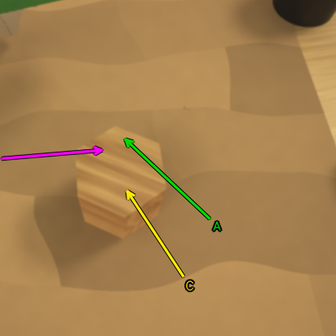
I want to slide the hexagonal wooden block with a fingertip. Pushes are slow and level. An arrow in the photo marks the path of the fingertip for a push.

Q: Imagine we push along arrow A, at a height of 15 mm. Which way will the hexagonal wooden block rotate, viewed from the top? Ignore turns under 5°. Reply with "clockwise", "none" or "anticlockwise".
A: anticlockwise
